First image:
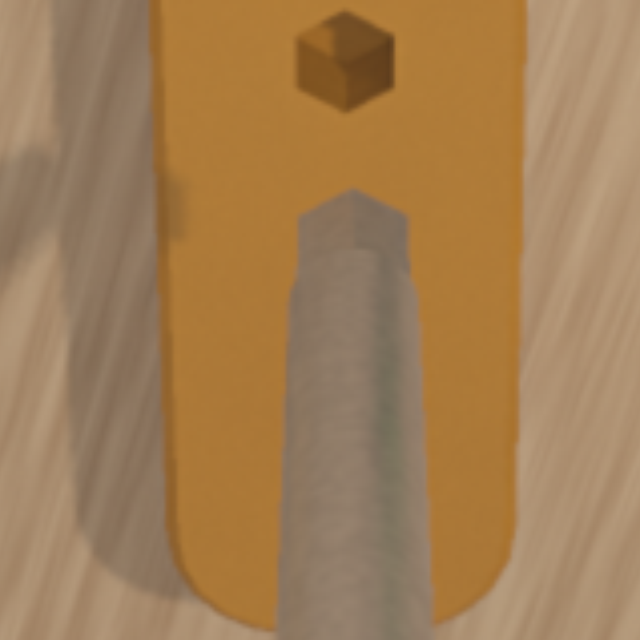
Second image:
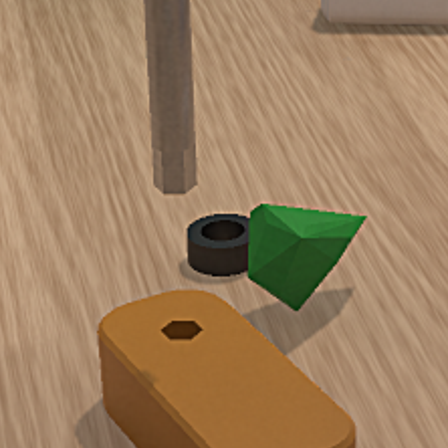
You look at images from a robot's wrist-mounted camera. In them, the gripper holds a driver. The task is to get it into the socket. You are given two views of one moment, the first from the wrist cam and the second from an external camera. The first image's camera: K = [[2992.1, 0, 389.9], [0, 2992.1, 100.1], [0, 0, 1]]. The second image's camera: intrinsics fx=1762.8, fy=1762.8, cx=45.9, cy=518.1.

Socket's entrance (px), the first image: (345, 62)
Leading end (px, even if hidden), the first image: (353, 240)
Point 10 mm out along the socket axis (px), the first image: (345, 111)
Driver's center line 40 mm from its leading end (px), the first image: (354, 547)
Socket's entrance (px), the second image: (181, 330)
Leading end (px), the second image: (175, 187)
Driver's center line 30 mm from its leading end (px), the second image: (169, 48)
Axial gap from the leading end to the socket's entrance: 0.0337 m
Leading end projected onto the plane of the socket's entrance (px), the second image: (183, 328)
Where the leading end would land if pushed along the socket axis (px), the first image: (352, 56)
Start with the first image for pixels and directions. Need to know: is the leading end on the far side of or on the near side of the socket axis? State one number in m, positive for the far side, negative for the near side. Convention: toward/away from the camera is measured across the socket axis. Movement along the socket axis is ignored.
-0.0005
